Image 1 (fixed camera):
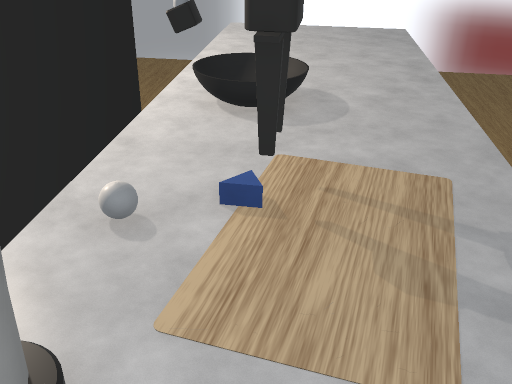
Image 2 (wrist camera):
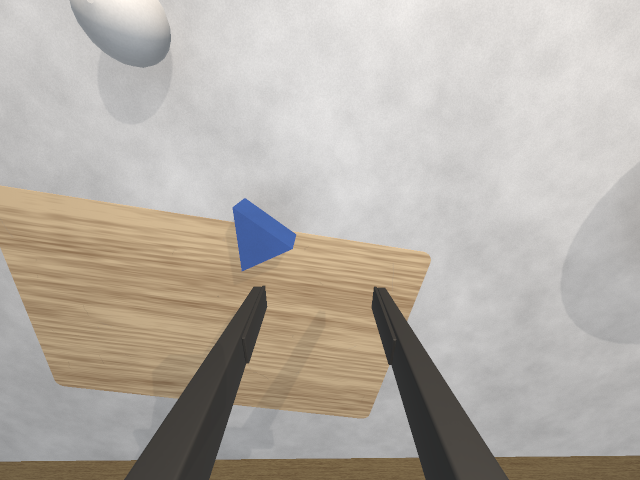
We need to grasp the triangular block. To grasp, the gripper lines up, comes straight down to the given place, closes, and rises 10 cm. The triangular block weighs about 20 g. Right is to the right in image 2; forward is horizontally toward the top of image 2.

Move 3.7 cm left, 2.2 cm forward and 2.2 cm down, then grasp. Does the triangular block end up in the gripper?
No.

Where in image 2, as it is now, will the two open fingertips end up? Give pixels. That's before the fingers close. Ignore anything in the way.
(213, 246) and (311, 247)

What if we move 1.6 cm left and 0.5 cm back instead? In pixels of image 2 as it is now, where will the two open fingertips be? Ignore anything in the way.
(240, 302) and (344, 303)

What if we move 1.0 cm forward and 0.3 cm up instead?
(263, 284) and (375, 285)
